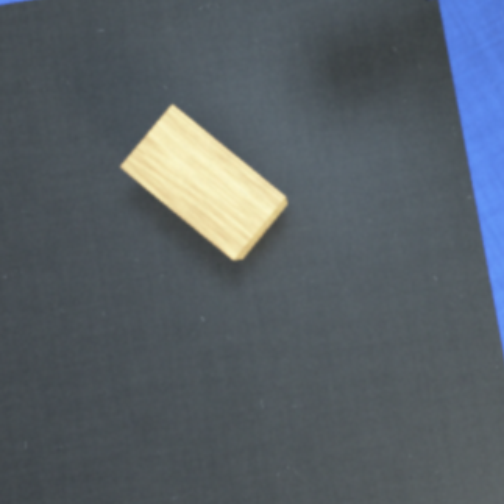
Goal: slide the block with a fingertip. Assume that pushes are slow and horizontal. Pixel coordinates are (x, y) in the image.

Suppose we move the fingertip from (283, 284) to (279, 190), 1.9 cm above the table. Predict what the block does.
It slides, and turns counterclockwise by about 25° (seen from above).
